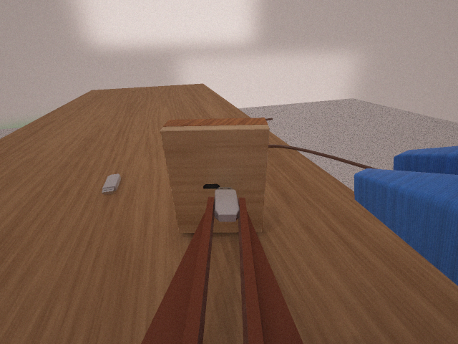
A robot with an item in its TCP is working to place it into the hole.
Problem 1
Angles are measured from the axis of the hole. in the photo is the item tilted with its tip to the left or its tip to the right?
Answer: left
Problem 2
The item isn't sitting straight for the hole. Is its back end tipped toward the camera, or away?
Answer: Toward
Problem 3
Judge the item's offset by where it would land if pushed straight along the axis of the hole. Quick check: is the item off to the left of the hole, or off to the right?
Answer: It's off to the right.
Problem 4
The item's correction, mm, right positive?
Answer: -11.4 mm
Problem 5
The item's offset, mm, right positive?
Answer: 11.4 mm
